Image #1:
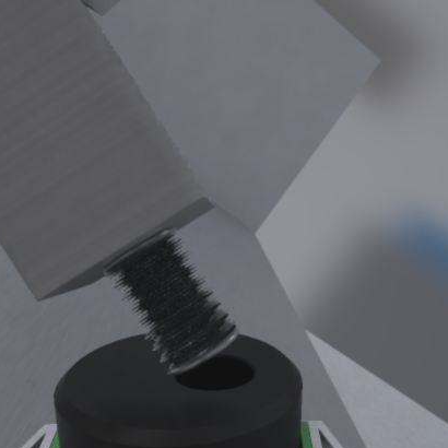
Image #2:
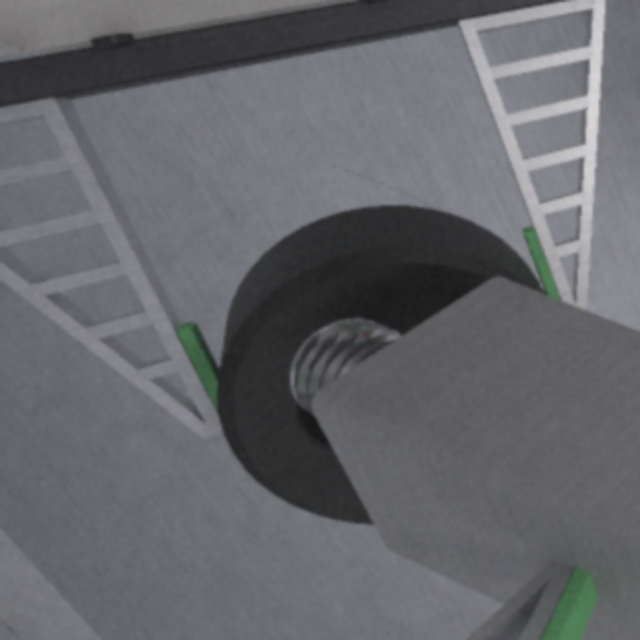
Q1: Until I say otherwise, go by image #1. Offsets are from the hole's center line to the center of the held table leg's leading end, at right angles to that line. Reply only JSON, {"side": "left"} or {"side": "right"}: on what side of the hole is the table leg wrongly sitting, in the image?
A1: {"side": "left"}
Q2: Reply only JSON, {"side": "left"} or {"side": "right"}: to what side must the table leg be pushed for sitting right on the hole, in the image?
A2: {"side": "right"}
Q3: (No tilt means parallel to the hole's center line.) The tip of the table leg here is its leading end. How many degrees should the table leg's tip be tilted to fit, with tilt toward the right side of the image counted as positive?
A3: -31°
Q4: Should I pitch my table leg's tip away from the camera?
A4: Yes.
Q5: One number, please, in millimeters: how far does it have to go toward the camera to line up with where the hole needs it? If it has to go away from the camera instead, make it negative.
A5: -12.2 mm
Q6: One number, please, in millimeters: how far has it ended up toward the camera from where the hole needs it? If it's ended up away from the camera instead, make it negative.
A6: +12.2 mm
